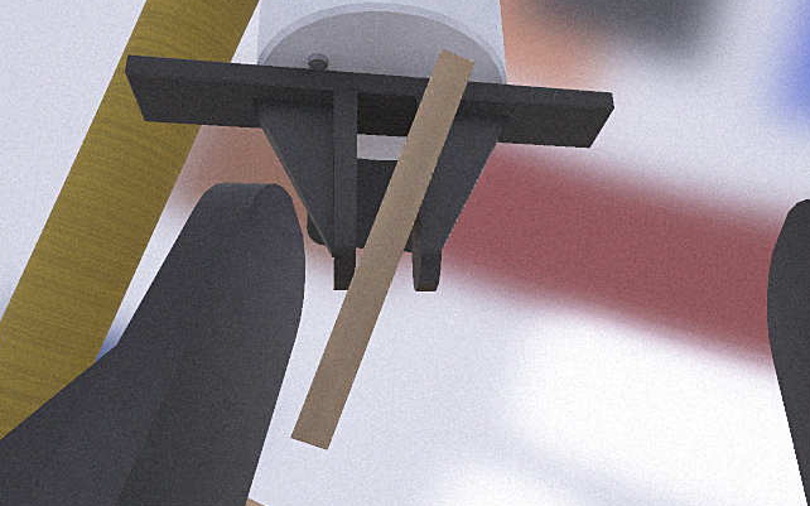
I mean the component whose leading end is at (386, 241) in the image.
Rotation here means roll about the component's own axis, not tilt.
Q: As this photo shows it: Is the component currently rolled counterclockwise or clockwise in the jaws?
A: clockwise
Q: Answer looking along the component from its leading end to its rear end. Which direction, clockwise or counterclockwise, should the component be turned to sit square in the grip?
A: counterclockwise
